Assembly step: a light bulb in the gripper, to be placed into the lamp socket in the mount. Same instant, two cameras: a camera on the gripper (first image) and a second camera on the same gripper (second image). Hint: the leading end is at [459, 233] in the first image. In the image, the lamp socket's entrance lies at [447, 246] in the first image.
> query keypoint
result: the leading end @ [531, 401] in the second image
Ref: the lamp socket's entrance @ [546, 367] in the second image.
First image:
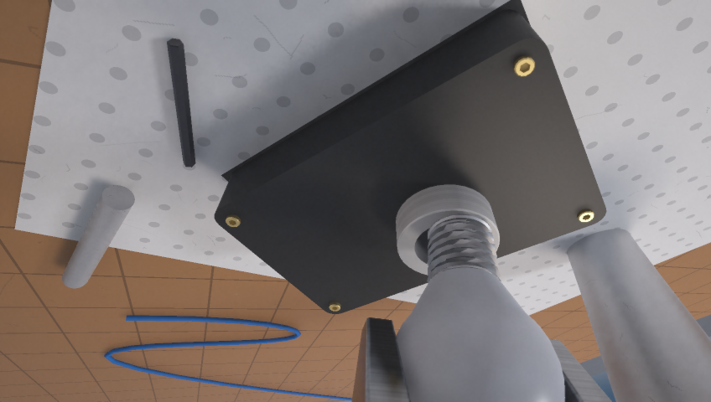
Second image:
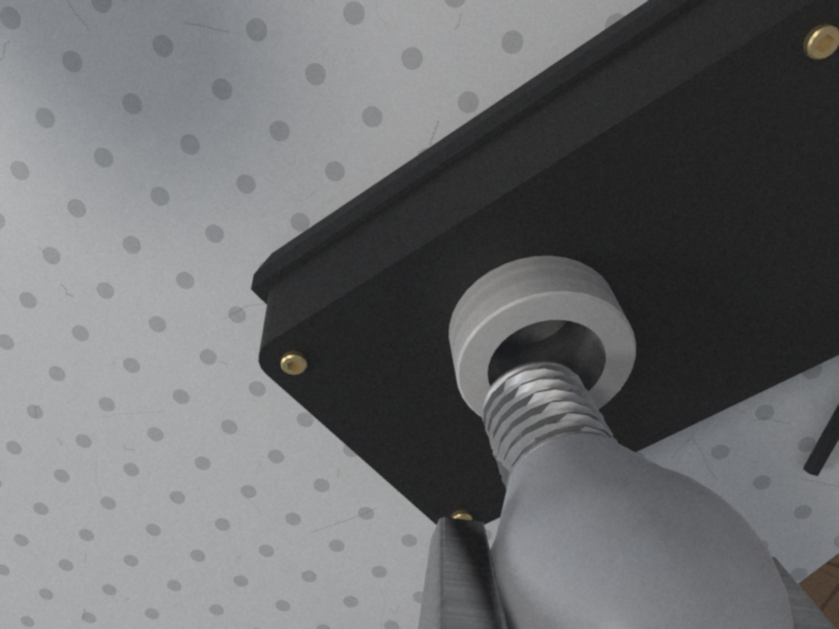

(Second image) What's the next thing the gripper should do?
Tilt the light bulb's back end 6° to the left and 2° away from the viewer, pivoting on its leading end. Move the light bulb 4 mm to the right and 5 mm toward the viewer. Then guide it straight in.
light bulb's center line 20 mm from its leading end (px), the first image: [465, 300]
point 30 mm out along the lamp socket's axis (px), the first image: [466, 348]
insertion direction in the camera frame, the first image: [0.04, -0.66, 0.75]
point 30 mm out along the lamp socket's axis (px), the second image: [604, 532]
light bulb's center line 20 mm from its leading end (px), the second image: [575, 497]
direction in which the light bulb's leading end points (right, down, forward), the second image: [-0.16, -0.53, 0.83]
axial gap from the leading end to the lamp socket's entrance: 1 mm
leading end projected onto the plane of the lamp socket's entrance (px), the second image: [530, 397]
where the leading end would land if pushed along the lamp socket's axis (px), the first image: [458, 231]
